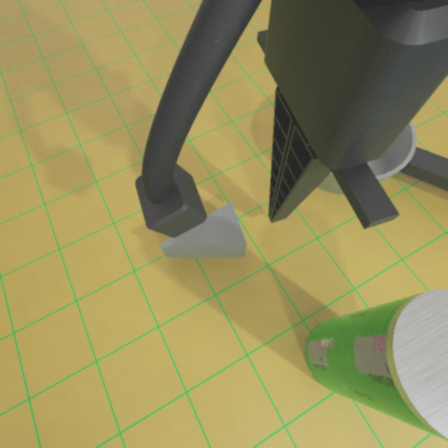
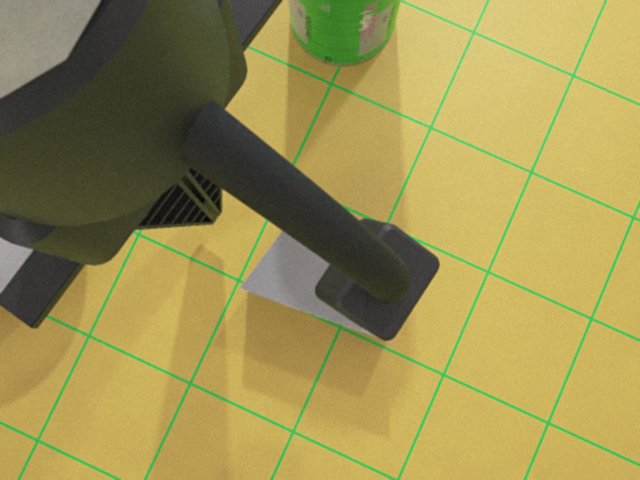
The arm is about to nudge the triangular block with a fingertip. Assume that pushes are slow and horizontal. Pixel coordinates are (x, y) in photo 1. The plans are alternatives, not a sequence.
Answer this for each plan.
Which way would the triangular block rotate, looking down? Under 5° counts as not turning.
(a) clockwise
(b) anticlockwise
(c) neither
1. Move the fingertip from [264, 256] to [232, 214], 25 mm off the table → b
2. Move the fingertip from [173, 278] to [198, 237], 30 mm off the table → a
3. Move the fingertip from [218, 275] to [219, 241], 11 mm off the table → b
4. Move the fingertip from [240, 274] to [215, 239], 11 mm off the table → b
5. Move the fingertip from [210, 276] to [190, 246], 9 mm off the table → a
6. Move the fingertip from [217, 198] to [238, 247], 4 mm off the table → a
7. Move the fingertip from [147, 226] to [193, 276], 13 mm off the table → b
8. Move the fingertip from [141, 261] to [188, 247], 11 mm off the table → c
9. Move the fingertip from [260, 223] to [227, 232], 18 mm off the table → c
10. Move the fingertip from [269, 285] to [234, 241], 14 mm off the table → b
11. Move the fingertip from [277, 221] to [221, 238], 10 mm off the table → c
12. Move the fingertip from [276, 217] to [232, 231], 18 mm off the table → c
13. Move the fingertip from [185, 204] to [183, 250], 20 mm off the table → b
